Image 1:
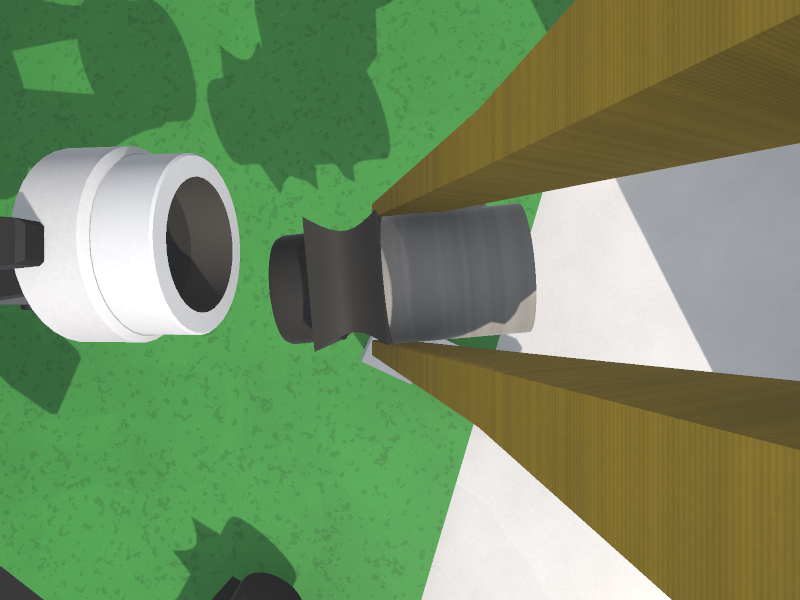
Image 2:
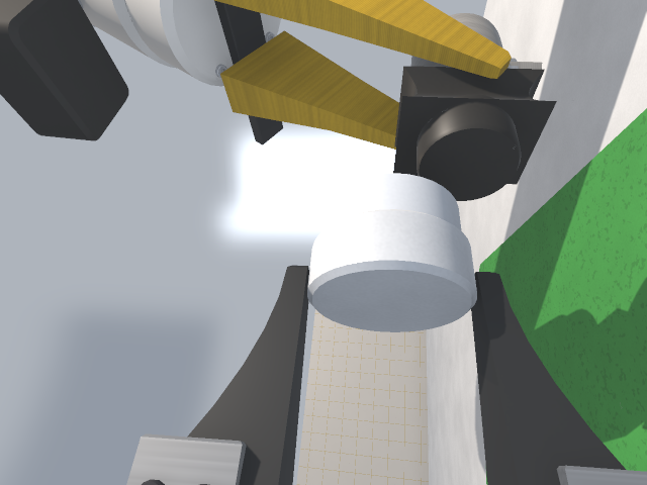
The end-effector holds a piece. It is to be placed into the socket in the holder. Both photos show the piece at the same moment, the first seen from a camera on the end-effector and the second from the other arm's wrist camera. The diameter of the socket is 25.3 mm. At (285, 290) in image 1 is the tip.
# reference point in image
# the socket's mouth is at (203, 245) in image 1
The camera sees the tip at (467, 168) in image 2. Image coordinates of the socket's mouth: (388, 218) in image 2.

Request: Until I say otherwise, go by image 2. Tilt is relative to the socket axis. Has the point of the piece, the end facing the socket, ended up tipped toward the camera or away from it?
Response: Toward the camera
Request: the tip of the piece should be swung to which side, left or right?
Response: right
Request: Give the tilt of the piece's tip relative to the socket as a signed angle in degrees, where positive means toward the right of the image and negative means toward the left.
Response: -2°
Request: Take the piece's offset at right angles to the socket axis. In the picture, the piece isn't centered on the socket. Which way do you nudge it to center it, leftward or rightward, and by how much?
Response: Leftward, 19.6 mm
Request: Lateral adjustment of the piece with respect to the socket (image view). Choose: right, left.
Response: Left
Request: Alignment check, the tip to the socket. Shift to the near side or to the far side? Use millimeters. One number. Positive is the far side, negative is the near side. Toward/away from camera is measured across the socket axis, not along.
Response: 4.3
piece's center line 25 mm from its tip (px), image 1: (397, 279)
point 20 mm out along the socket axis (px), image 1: (306, 244)
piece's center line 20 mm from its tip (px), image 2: (461, 119)
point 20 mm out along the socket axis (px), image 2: (388, 160)
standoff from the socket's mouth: 9.6 mm
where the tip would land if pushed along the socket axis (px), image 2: (471, 199)
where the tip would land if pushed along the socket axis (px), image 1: (243, 290)
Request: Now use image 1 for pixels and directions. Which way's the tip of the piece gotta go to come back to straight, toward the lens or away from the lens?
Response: Away
